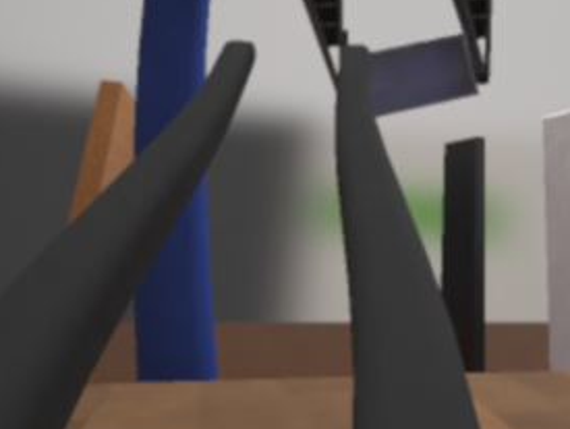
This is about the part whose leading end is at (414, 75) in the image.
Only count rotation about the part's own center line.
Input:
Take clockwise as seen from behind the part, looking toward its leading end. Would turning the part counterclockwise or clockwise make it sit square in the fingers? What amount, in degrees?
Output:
Counterclockwise, 8.8°
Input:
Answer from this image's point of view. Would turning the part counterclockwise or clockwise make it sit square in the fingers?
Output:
Clockwise
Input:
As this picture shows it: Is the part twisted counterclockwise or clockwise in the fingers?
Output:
Counterclockwise
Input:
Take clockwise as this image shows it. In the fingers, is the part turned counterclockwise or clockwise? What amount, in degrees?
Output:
Counterclockwise, 8.8°
